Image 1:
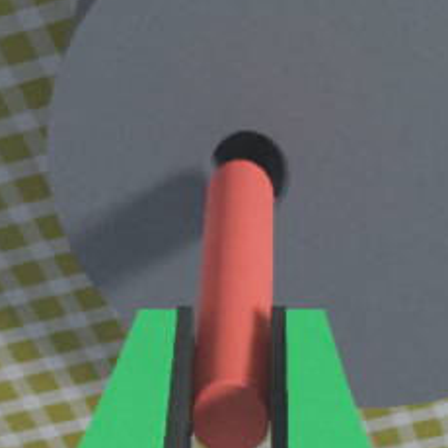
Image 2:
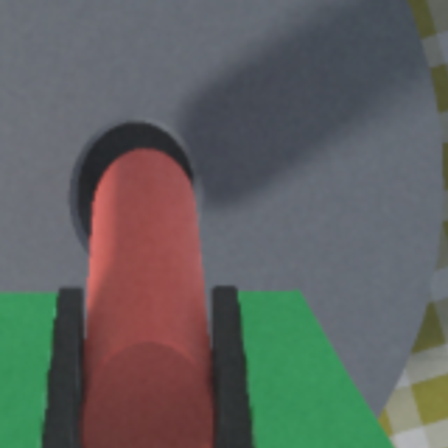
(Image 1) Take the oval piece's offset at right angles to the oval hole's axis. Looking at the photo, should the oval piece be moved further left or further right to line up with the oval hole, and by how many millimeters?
Further right, 0.9 mm
